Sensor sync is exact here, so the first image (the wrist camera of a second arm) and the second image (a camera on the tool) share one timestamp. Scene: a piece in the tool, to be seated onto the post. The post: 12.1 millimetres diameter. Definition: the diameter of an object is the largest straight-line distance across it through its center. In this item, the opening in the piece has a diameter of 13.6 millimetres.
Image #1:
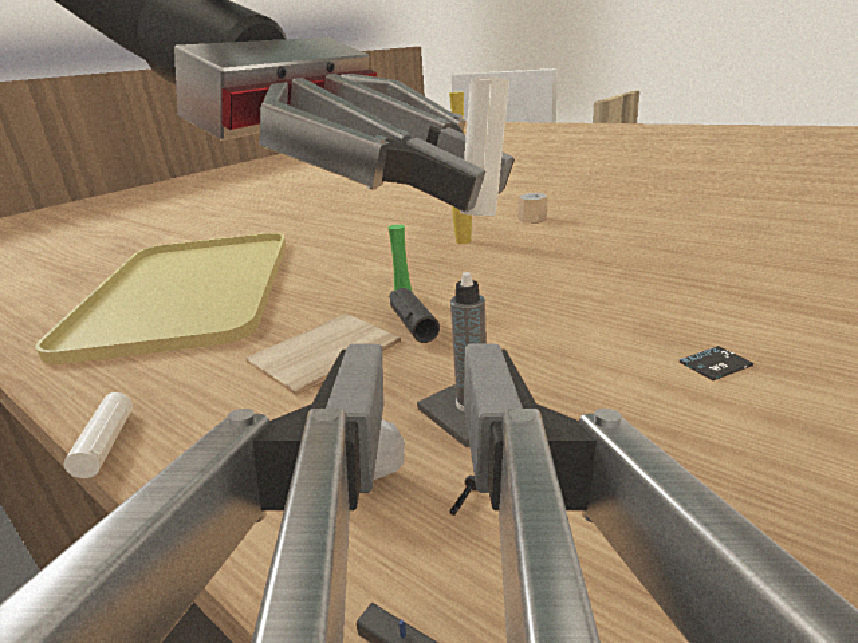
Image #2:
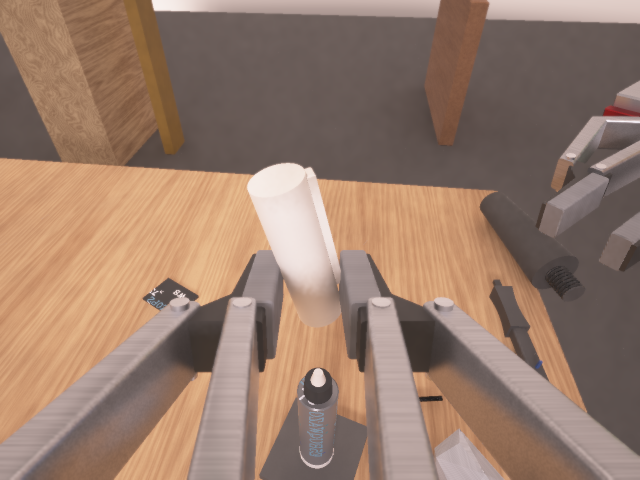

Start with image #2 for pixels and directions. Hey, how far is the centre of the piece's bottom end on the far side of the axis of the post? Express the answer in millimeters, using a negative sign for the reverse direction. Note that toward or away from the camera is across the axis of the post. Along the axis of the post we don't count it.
7.5
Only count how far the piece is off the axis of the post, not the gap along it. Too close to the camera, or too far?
Too far.
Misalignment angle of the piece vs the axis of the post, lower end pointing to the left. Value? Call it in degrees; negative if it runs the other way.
-13
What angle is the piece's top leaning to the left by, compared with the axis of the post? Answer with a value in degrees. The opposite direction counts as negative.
13
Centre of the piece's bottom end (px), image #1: (477, 214)
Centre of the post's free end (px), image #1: (466, 273)
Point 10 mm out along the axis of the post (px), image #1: (465, 253)
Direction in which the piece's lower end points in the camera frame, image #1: [-0.06, 0.95, 0.29]
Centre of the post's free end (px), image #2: (318, 372)
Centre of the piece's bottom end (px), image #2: (320, 309)
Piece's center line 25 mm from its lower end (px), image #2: (303, 258)
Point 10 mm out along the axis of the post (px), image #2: (318, 358)
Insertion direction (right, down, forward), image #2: [0.00, 0.75, 0.67]
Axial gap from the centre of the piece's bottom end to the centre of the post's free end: 29.5 mm
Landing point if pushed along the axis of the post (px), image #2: (319, 355)
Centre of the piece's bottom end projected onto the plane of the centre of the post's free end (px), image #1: (480, 276)
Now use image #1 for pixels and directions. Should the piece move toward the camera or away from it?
away
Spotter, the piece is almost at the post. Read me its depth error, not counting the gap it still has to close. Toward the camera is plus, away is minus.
+4.0 mm
